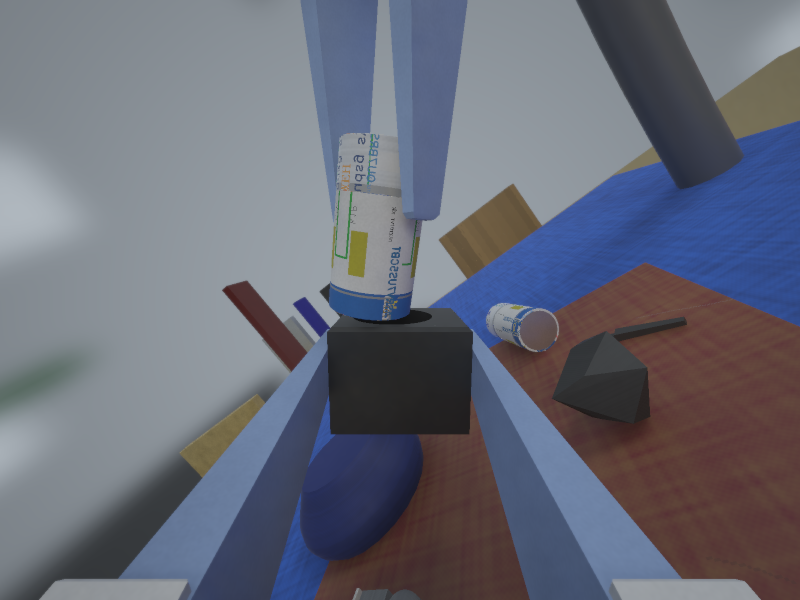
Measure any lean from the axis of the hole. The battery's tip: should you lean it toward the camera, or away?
toward
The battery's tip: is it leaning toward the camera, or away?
away
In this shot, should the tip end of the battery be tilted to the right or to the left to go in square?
It should be tilted to the right.
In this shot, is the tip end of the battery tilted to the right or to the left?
It's tilted to the left.
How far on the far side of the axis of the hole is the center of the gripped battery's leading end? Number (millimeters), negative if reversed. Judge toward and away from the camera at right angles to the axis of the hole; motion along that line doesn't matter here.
-6.5
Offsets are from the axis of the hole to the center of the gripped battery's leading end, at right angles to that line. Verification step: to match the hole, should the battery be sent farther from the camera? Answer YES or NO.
YES
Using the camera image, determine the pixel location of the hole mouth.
(392, 315)
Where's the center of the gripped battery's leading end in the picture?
(369, 306)
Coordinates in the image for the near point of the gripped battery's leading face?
(367, 320)
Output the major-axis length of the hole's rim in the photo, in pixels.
79
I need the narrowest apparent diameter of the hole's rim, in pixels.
16
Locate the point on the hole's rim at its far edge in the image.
(391, 308)
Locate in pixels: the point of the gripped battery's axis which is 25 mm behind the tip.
(376, 245)
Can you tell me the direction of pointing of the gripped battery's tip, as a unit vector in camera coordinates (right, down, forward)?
[-0.12, 0.95, 0.27]
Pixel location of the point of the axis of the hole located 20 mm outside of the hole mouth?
(392, 269)
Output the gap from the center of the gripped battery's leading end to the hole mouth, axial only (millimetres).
5.1
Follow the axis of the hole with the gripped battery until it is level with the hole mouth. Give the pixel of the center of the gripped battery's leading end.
(370, 319)
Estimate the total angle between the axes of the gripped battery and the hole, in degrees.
10
